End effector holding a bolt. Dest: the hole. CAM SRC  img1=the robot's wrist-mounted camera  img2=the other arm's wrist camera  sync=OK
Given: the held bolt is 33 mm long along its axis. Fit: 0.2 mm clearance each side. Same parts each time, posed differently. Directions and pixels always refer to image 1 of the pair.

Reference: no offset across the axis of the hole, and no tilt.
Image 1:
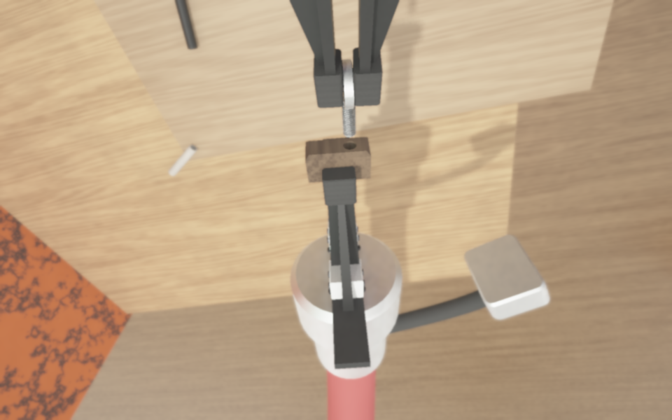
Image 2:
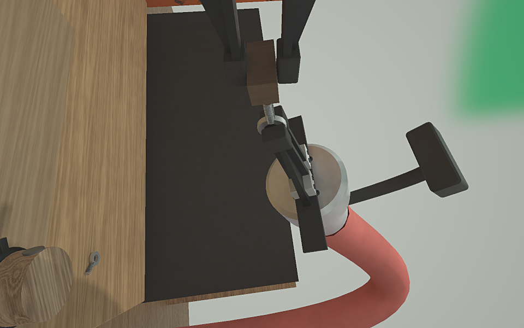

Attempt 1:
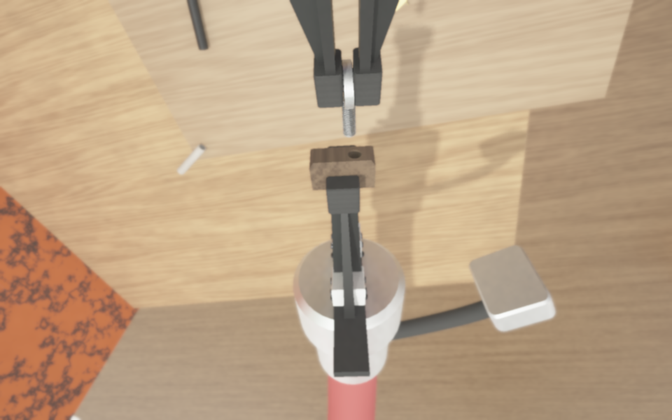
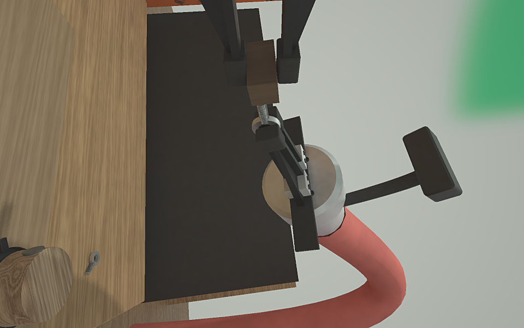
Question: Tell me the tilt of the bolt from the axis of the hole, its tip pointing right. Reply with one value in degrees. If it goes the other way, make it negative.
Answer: 0
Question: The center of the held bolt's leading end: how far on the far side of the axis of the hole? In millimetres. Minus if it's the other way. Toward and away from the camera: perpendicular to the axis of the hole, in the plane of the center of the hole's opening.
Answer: 3.8
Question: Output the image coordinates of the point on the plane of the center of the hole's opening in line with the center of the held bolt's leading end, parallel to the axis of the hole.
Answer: (350, 149)

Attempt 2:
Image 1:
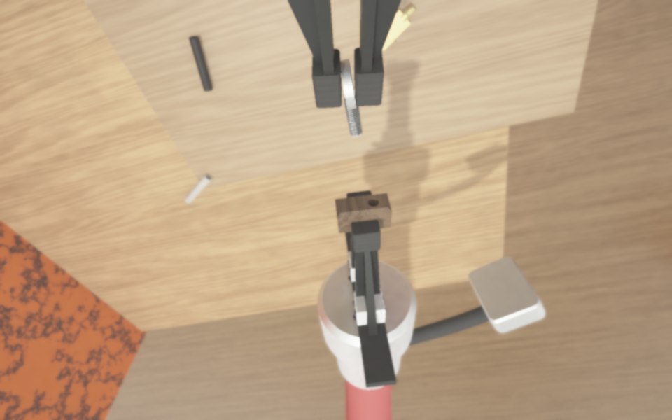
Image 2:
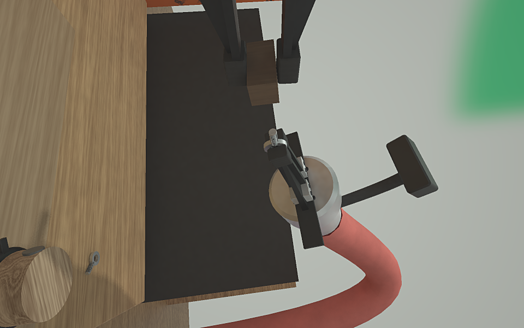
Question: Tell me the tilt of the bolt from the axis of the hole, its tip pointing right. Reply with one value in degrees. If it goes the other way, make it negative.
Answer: 6
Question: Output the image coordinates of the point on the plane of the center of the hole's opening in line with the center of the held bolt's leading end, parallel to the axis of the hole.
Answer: (358, 202)

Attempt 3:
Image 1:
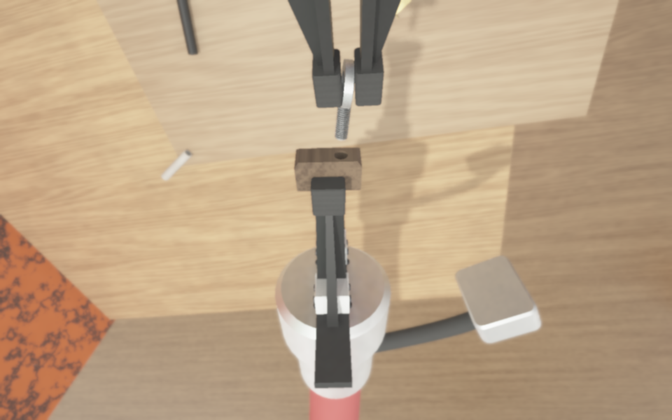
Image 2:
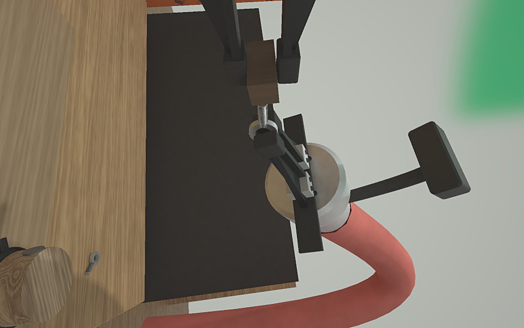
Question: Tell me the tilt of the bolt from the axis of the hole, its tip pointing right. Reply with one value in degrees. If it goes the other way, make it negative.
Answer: -6
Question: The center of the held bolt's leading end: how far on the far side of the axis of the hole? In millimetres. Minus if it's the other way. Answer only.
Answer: 3.0
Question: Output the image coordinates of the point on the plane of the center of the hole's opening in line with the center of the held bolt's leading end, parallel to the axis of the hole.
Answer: (341, 151)

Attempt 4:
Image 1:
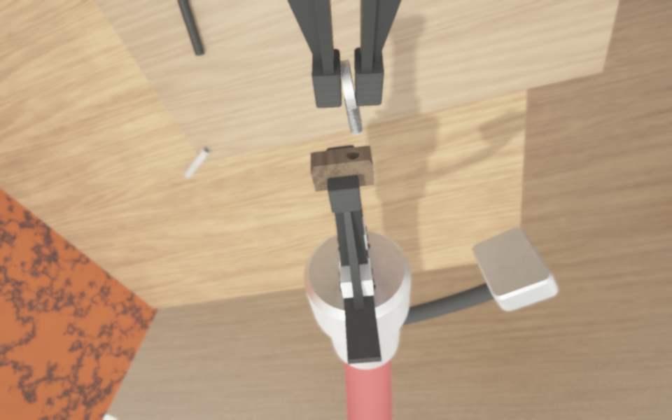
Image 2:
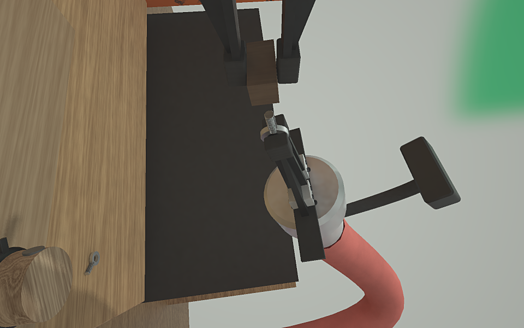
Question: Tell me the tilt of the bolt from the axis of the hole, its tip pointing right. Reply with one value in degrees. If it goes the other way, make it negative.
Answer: 4
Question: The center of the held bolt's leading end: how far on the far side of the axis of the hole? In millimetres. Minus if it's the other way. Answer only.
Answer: 0.1
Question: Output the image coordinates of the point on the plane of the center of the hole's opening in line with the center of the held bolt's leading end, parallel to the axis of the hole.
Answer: (358, 154)

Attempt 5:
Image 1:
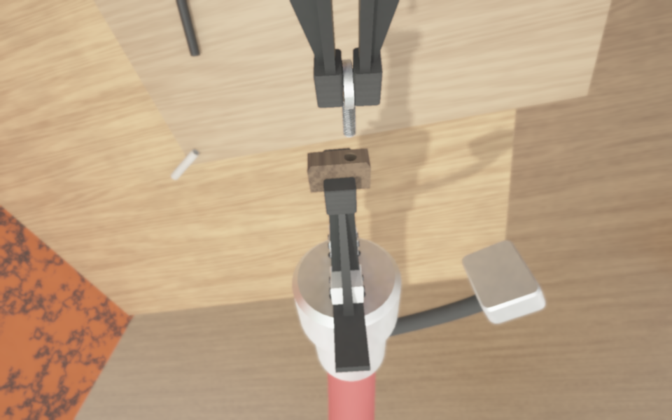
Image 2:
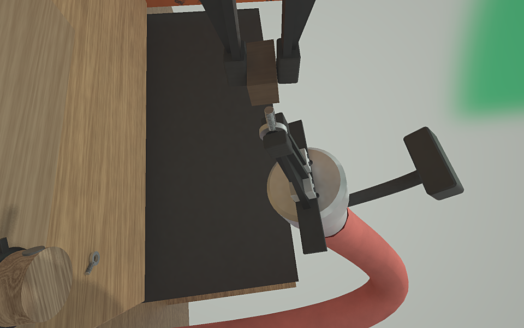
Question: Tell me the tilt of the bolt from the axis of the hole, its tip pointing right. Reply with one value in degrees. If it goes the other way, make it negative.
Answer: 0
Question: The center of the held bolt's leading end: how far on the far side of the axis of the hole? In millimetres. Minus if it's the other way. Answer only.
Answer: -0.1
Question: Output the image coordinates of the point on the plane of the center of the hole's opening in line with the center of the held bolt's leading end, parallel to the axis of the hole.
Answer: (350, 157)
